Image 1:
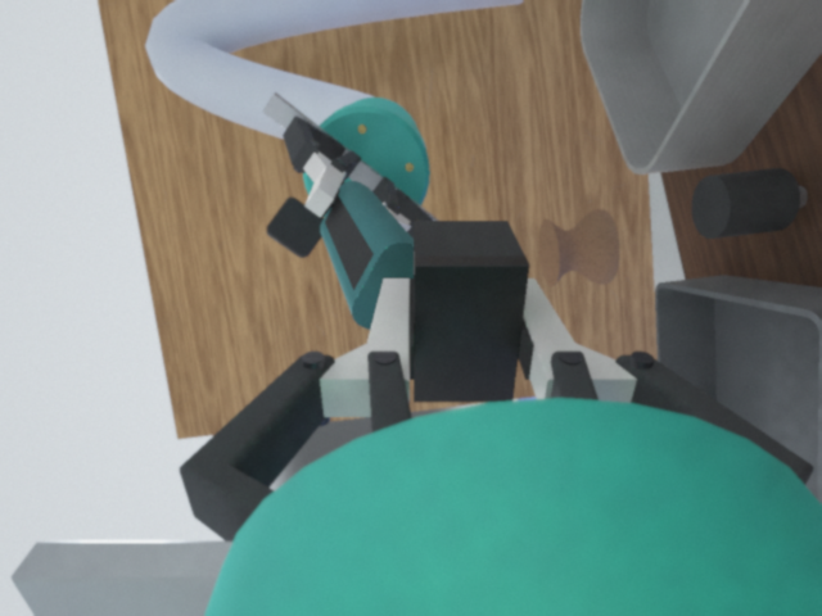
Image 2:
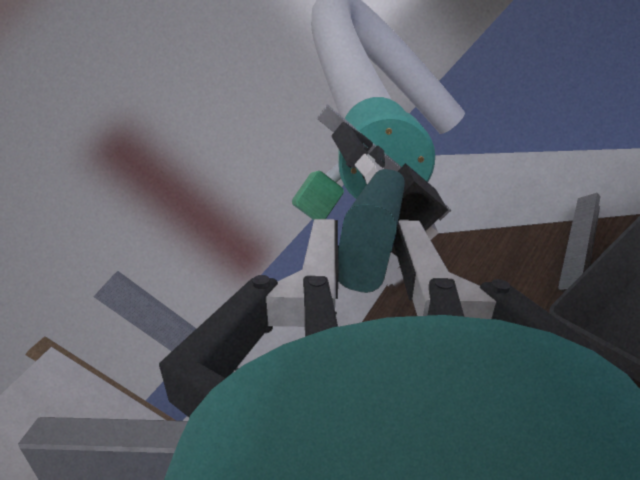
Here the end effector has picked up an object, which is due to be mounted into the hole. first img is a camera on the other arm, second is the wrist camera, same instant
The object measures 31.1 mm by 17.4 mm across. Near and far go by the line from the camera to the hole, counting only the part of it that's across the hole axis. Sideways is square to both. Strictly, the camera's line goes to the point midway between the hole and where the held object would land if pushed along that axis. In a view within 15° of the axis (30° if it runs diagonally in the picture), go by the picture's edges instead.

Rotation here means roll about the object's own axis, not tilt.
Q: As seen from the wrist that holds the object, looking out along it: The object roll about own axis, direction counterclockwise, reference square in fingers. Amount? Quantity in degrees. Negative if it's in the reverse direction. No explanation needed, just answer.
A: -8.8
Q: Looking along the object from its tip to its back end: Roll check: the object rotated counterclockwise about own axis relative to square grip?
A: Yes
